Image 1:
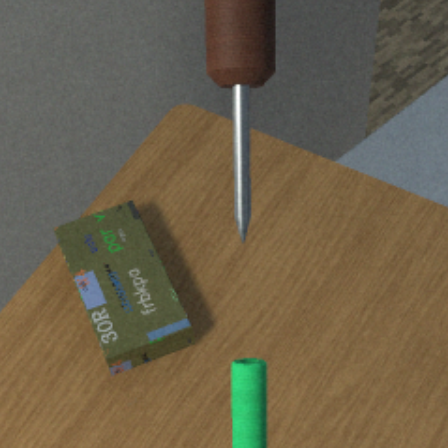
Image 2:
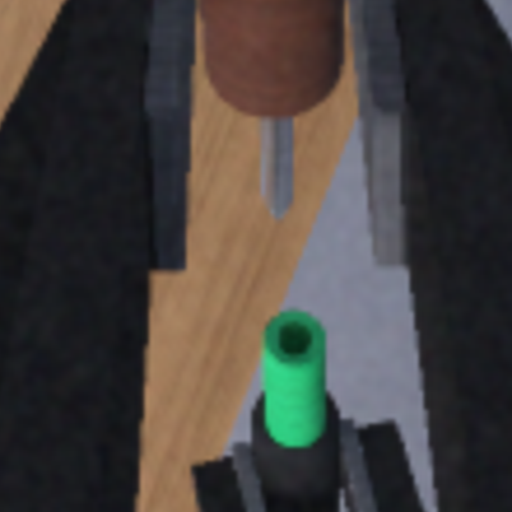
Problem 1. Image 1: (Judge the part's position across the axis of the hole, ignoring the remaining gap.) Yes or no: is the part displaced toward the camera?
No

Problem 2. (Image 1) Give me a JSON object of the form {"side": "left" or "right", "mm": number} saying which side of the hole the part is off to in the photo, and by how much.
{"side": "left", "mm": 1}

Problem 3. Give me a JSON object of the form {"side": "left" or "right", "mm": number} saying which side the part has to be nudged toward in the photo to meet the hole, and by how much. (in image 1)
{"side": "right", "mm": 1}
